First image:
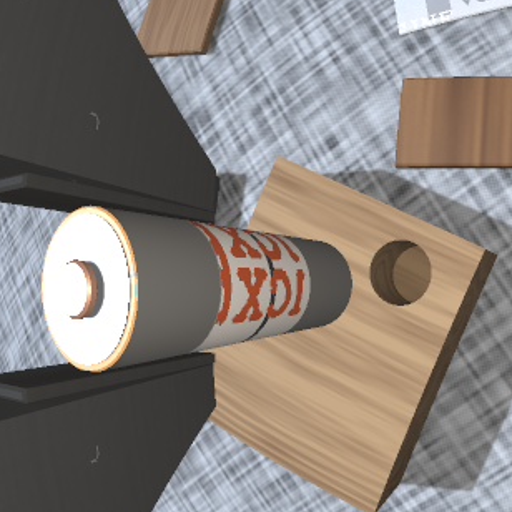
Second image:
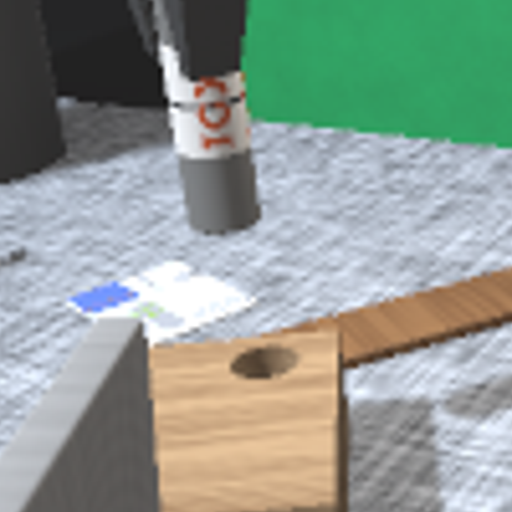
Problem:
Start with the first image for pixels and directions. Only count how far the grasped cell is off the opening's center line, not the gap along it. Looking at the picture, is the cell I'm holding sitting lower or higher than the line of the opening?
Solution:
lower
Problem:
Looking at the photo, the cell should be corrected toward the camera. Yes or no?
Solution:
Yes
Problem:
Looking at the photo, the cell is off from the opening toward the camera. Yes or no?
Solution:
No
